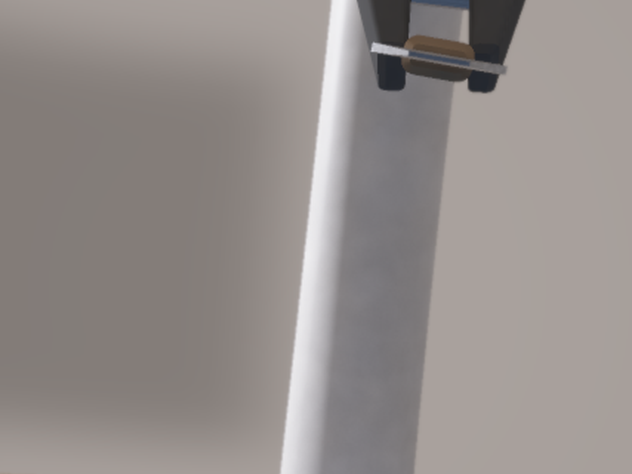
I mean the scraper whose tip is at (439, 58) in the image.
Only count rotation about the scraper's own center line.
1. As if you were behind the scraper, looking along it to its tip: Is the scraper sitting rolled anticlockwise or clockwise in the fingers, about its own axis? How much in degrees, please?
9° anticlockwise

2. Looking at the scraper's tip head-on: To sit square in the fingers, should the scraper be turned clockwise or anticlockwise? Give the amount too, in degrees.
9° anticlockwise

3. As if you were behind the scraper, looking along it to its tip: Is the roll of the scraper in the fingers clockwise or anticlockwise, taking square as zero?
Anticlockwise

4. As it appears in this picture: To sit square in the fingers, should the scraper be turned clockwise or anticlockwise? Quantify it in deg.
9° anticlockwise
